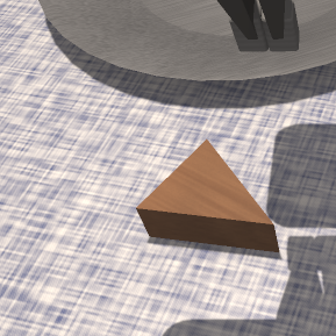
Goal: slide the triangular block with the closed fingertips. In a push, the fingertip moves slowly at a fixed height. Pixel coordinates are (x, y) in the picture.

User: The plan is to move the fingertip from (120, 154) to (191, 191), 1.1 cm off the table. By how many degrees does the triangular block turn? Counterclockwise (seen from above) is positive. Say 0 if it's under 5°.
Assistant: 0
